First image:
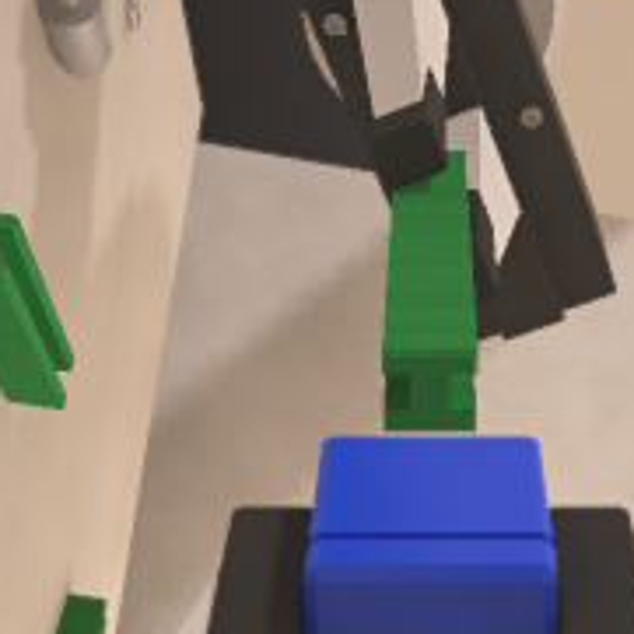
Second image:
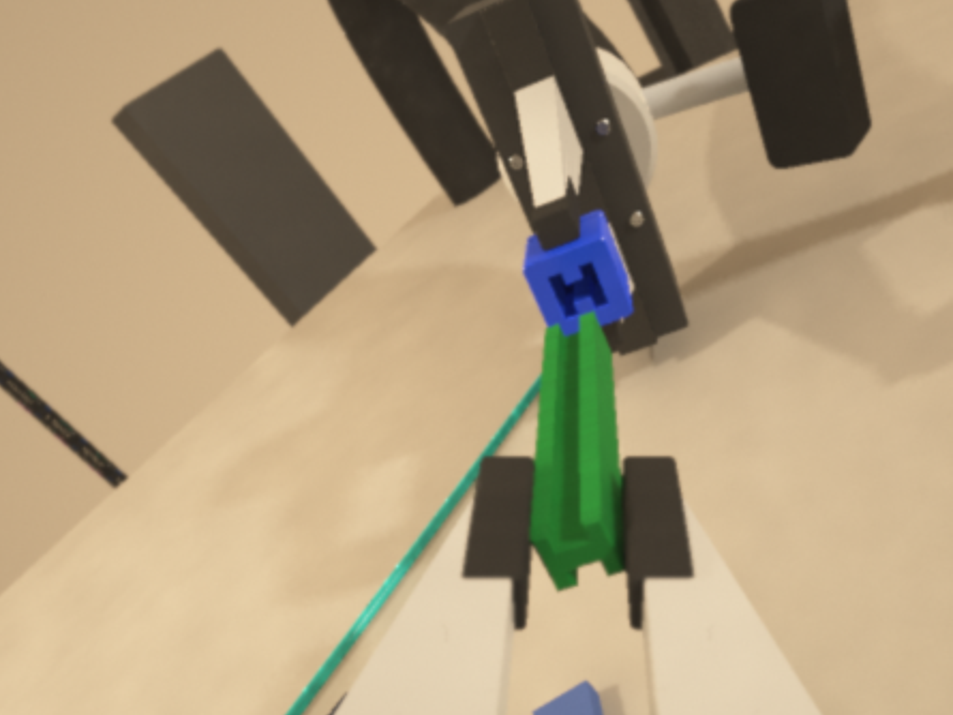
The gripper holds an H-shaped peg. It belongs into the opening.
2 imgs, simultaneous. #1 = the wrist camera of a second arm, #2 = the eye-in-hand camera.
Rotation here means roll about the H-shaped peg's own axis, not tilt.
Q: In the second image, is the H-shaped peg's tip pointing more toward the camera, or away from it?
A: Away
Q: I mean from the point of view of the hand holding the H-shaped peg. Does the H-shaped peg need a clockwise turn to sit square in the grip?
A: Yes
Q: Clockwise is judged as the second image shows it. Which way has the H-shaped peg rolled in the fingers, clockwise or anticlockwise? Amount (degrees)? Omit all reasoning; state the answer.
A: Anticlockwise, 22°
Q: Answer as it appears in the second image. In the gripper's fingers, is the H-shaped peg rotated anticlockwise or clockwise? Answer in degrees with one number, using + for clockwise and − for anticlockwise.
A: -22
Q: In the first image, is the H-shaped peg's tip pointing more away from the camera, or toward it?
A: Toward
